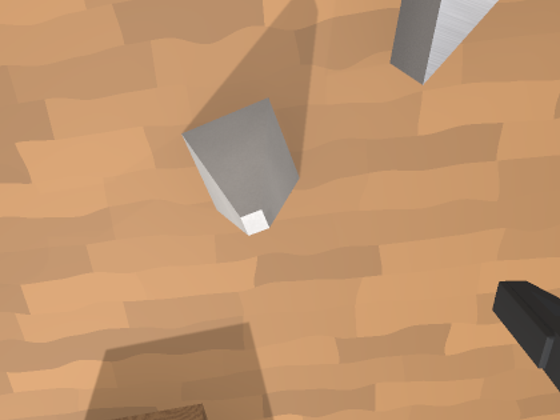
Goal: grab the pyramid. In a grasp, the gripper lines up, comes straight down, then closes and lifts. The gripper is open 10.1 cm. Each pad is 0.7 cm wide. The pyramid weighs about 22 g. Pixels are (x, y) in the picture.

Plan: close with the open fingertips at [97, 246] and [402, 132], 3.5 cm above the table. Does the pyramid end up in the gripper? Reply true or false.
true
